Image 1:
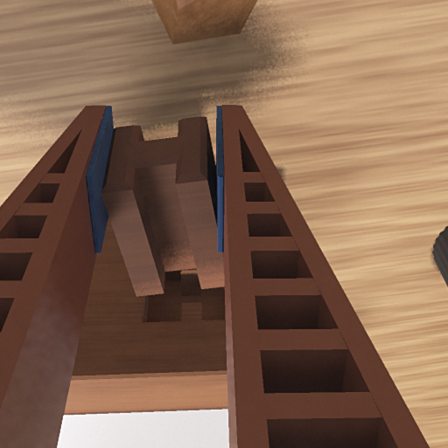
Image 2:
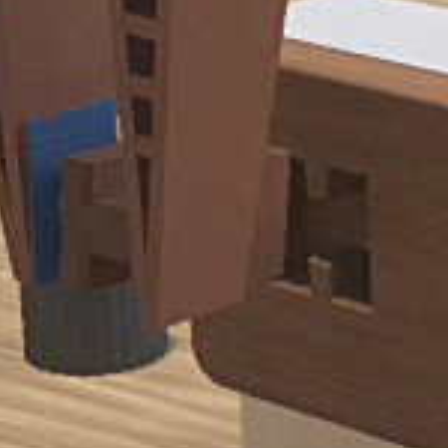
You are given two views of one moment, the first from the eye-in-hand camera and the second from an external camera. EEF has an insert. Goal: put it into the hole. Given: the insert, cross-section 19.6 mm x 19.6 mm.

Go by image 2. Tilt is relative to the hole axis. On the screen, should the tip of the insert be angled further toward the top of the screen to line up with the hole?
Yes
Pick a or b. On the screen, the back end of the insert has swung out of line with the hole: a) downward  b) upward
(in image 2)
b
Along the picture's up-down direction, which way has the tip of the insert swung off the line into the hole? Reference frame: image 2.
Downward
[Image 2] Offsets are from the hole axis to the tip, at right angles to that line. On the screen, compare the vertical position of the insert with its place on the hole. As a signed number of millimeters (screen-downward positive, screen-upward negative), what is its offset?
-8.6 mm
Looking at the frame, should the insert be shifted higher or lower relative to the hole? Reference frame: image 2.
Lower
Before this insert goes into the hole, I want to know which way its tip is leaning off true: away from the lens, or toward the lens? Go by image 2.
Away from the lens
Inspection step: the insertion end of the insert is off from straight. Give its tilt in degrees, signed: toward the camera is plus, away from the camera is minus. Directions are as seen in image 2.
-11°
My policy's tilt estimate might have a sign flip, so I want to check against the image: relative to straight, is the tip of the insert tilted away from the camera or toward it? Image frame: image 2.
The tip is tilted away from the camera.
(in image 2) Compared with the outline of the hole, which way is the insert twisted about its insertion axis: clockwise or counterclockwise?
It's twisted clockwise.
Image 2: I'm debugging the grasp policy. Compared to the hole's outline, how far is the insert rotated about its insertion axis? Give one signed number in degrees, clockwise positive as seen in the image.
2°
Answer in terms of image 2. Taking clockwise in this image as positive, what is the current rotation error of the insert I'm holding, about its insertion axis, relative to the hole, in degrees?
+2°
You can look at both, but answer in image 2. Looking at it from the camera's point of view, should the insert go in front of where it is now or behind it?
behind
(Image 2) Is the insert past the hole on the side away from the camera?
No
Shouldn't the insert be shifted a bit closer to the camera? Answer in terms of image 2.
No
